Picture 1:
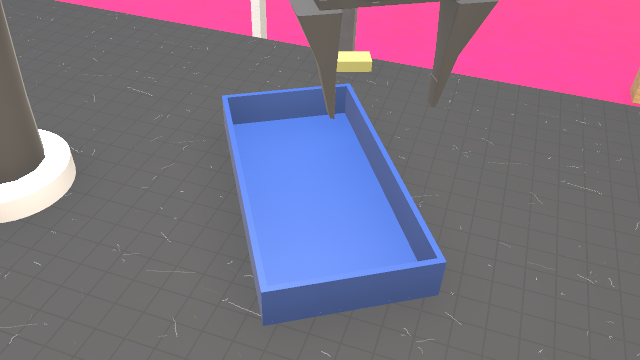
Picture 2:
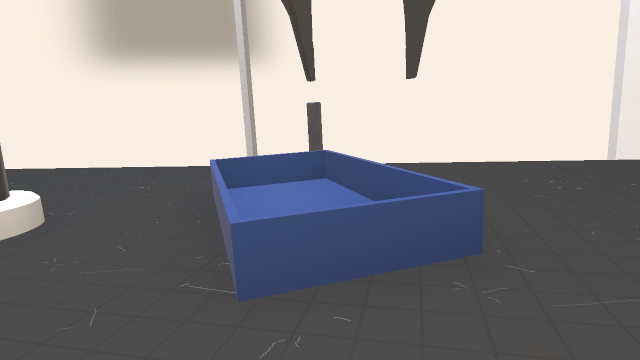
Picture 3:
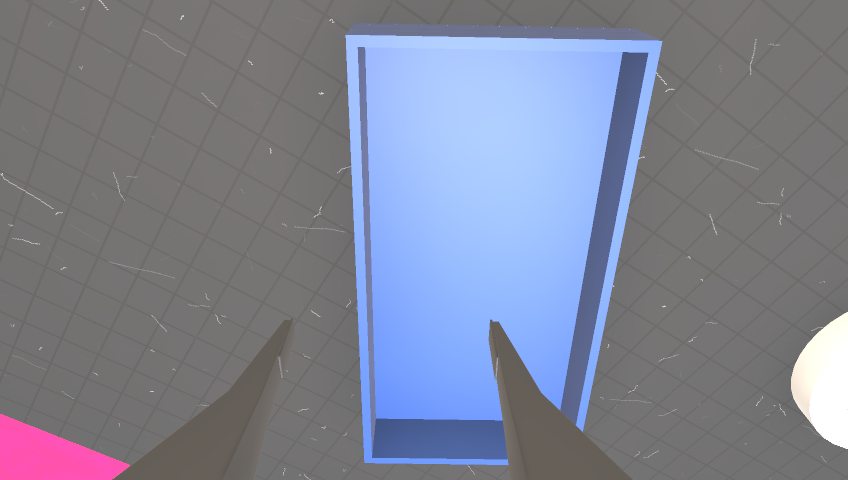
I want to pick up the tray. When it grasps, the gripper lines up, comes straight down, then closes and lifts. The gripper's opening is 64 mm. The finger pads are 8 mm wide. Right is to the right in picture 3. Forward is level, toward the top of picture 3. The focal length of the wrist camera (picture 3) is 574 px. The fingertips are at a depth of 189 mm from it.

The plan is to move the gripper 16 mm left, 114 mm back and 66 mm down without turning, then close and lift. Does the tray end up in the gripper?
Yes.

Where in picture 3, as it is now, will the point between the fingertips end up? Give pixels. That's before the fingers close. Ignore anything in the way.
(374, 429)
